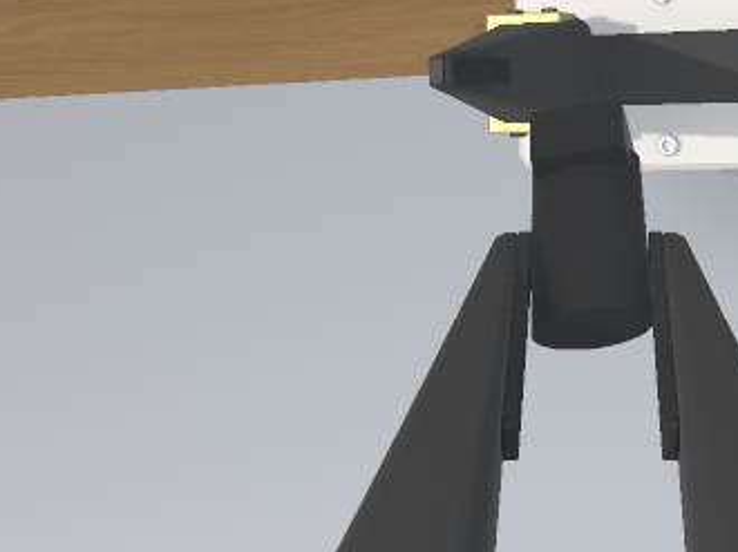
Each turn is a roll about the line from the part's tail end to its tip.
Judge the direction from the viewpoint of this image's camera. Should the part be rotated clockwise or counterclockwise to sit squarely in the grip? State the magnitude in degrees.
11° clockwise

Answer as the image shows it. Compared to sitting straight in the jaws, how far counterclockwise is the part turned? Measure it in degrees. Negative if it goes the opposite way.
11

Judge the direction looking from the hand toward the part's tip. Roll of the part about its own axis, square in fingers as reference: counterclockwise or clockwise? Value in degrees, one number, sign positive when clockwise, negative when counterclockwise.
-11
